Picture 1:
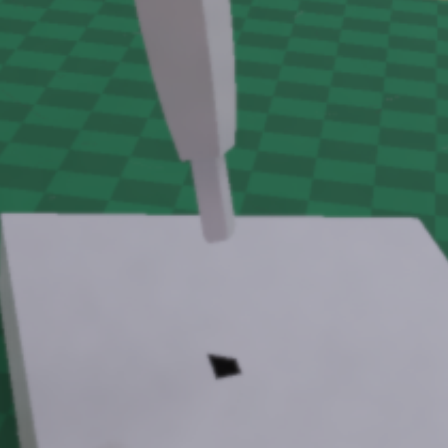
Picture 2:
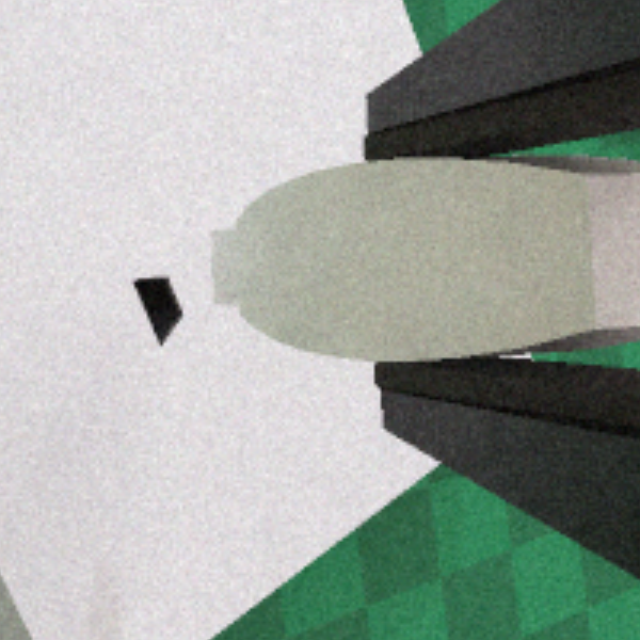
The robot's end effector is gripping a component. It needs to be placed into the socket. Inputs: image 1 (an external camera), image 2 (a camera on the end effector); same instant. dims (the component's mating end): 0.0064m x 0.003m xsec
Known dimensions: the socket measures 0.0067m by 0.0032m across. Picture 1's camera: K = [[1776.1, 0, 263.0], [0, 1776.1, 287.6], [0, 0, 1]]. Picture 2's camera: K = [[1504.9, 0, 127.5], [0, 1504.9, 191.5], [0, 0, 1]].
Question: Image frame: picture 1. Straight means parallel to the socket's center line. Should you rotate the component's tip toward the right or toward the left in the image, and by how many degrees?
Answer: Toward the left, 14°
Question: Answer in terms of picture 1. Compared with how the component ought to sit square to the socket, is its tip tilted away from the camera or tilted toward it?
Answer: Toward it
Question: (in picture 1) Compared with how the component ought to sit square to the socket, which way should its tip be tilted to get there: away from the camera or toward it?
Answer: Away from the camera
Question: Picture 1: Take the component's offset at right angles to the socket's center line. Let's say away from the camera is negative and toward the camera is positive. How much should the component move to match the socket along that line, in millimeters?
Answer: +5.4 mm
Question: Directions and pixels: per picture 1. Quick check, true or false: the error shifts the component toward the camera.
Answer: False
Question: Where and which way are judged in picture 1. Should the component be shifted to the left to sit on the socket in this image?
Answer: No
